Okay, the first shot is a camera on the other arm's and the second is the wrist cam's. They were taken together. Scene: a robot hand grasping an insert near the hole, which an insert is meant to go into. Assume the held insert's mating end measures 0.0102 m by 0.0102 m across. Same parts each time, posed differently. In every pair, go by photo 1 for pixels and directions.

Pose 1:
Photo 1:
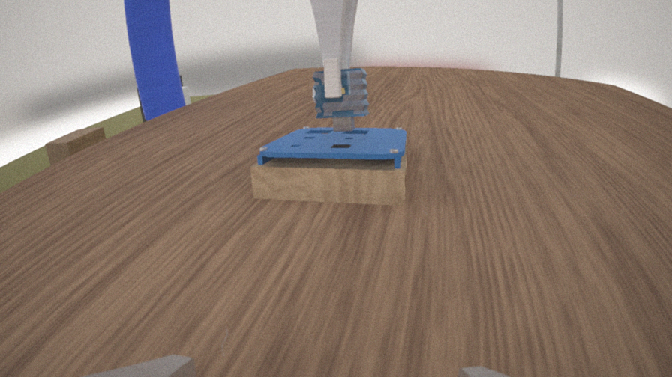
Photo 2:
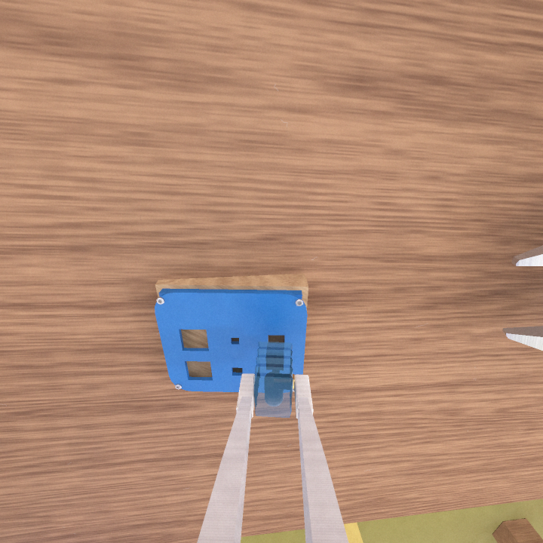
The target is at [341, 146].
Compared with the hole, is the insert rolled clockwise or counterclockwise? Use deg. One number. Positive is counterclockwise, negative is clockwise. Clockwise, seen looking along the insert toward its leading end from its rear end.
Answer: 0
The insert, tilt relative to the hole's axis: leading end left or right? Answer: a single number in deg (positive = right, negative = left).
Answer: 3
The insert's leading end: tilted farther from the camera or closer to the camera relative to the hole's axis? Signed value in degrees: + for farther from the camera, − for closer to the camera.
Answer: -3
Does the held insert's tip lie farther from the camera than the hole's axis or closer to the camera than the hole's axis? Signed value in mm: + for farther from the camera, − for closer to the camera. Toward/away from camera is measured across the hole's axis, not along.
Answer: -0.1
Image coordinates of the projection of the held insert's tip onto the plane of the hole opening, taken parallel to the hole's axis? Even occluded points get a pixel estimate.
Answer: [344, 146]
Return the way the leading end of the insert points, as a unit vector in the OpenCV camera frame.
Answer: [0.07, 0.96, 0.26]

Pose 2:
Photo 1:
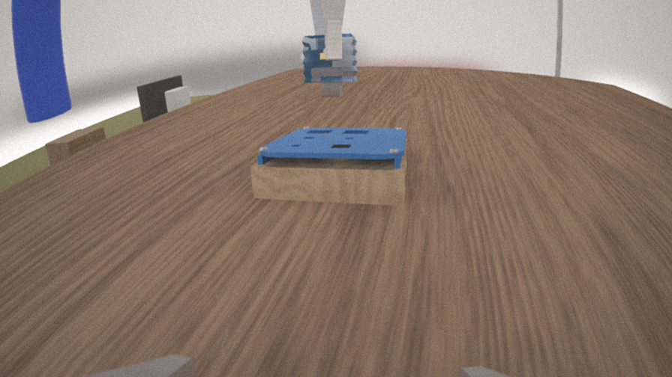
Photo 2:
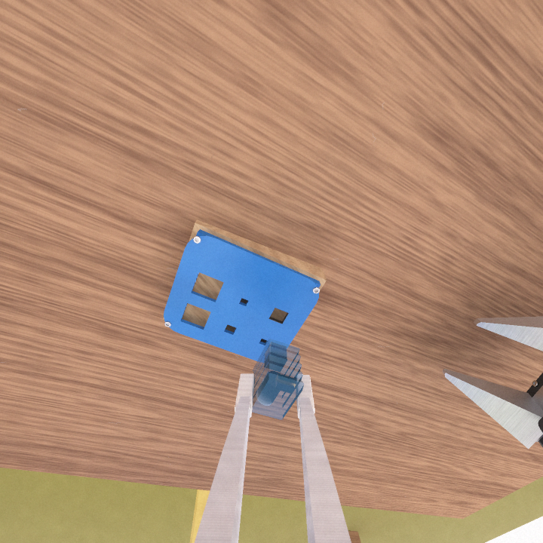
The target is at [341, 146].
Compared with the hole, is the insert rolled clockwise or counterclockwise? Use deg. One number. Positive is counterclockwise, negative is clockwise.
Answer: 2
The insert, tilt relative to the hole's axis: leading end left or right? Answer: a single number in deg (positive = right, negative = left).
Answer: 0
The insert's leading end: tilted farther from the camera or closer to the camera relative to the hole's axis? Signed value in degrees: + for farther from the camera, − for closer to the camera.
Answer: 1
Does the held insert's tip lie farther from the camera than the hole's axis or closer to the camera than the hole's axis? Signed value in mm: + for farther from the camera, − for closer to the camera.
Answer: 0.9
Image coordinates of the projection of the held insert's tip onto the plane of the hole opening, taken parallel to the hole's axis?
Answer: [333, 146]
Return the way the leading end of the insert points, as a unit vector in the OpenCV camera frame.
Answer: [0.03, 0.95, 0.32]

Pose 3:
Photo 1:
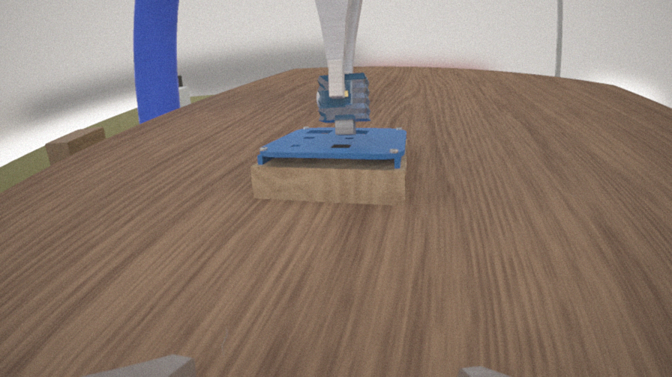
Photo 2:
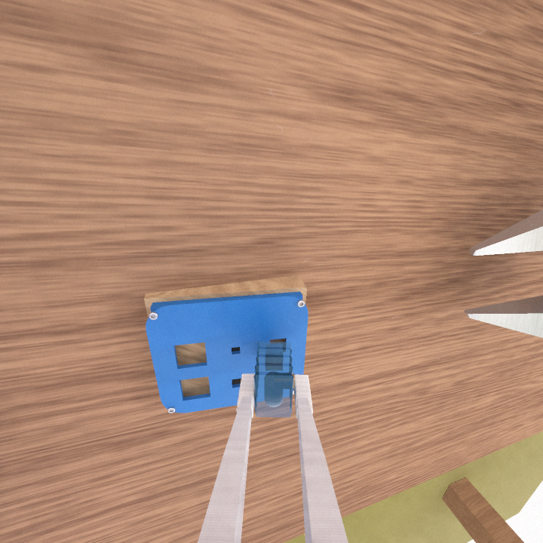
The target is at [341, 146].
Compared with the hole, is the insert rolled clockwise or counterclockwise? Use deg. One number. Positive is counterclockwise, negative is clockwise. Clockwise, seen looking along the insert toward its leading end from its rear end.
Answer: 1
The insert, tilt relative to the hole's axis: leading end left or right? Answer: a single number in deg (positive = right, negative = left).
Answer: 0
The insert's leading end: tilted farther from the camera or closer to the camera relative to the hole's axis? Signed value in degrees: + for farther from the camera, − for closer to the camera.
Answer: -12
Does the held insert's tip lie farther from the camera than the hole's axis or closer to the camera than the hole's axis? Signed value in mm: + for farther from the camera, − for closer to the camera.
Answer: 3.1
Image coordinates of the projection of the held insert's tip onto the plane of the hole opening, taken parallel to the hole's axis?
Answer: [346, 145]
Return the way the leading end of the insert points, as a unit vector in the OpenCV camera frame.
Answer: [0.03, 0.99, 0.10]

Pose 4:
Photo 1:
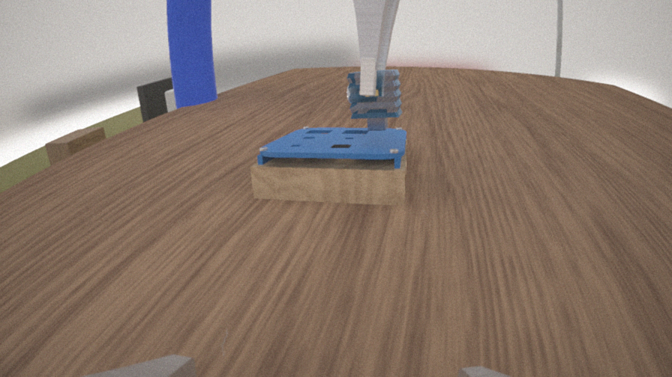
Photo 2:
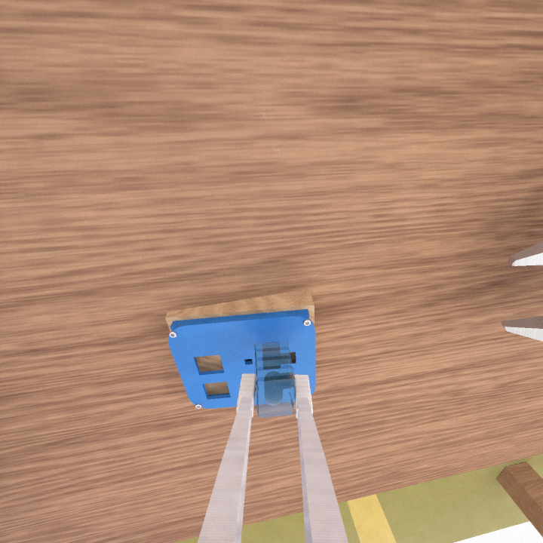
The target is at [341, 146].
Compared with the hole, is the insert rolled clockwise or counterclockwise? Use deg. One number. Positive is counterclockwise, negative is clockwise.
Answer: -5
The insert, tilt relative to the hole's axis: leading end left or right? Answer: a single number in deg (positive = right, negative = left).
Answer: 4
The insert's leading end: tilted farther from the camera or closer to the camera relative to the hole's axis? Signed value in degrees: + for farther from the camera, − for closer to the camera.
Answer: 3
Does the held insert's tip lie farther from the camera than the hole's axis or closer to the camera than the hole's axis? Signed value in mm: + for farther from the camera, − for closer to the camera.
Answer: 7.6
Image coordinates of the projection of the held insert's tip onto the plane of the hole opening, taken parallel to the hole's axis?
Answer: [378, 143]
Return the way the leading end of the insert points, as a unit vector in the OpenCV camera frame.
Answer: [0.10, 0.94, 0.34]
